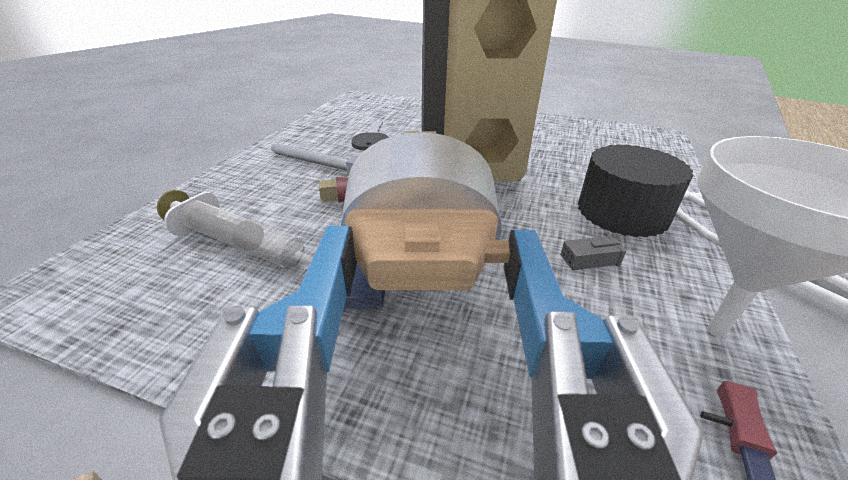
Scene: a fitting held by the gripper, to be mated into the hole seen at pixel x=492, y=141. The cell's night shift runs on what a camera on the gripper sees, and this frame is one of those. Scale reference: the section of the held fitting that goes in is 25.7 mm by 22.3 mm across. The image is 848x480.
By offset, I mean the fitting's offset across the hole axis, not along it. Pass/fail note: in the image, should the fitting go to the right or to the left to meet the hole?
To the right

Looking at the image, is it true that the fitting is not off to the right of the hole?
Yes

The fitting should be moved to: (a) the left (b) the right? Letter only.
b
